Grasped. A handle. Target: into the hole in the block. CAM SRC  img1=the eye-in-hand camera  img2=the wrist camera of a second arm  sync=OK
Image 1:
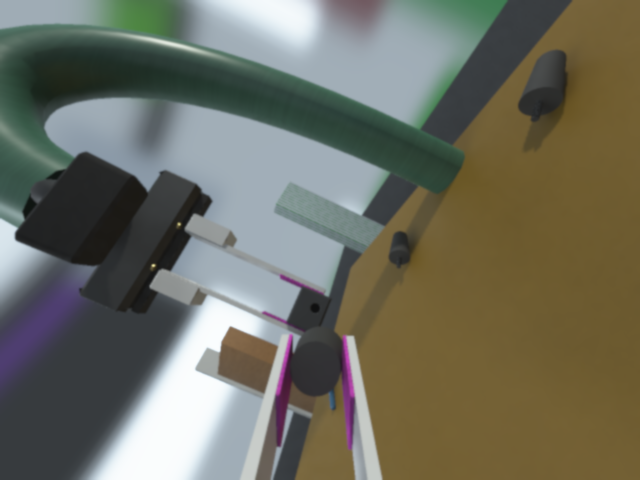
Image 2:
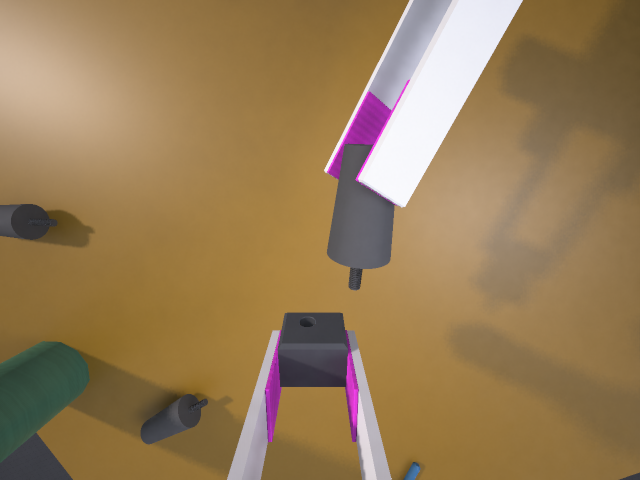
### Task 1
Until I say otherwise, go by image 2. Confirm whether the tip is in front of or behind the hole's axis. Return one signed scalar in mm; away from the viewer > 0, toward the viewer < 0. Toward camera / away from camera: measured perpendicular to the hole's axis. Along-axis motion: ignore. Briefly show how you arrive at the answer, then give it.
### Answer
Tip at [354, 287], hole at [307, 321]
Gap along the axis ≈ 9.4 mm
Pushed straight in, it lands at [353, 303]
Its miss has a component of 19.5 px away from the viewer
Scale that way ≈ 1.26 px/mm
Offset = 19.5 / 1.26 = 15.5 mm
=> 15.5
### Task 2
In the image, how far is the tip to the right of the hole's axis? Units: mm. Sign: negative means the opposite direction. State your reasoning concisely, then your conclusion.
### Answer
Tip at [354, 287], hole at [307, 321]
Gap along the axis ≈ 9.4 mm
Pushed straight in, it lands at [353, 303]
Its miss has a component of 45.2 px to the right
Scale that way ≈ 2.11 px/mm
Offset = 45.2 / 2.11 = 21.4 mm
=> 21.4
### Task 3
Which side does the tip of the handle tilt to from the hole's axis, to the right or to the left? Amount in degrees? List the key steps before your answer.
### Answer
Tip at [354, 287]
50 mm back along its center line: [366, 183]
If it were straight, that would be at [360, 182]
The difference has a component of 6.1 px to the right
At about 2.44 px/mm, that's 6.1 / 2.44 = 2.5 mm
Its tail end leans asin(2.5 / 50) = 3° that way, so its tip points to the left
=> Left, 3°
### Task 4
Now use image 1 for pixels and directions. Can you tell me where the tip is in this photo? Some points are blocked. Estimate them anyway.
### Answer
[321, 348]
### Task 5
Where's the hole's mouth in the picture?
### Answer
[315, 308]
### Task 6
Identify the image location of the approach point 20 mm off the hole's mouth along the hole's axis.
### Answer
[315, 306]
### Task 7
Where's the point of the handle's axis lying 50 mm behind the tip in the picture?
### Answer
[317, 362]
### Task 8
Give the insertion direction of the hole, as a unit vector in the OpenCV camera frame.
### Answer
[0.00, 0.29, 0.96]
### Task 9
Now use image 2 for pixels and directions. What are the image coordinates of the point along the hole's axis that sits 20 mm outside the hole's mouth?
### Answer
[306, 282]
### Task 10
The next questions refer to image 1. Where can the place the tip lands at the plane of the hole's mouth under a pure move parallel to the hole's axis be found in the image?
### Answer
[321, 347]
